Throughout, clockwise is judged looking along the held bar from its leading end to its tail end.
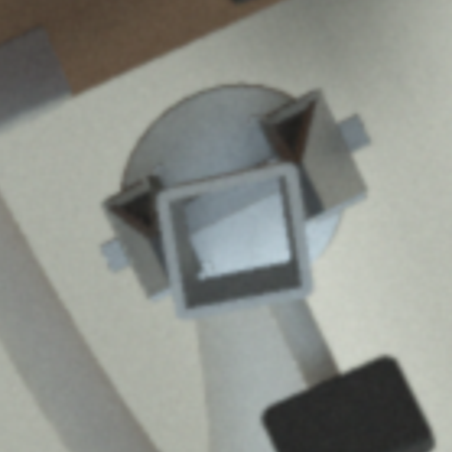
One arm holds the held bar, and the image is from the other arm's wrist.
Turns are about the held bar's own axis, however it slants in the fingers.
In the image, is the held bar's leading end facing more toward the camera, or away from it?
toward

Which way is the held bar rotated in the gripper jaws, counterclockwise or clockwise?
clockwise
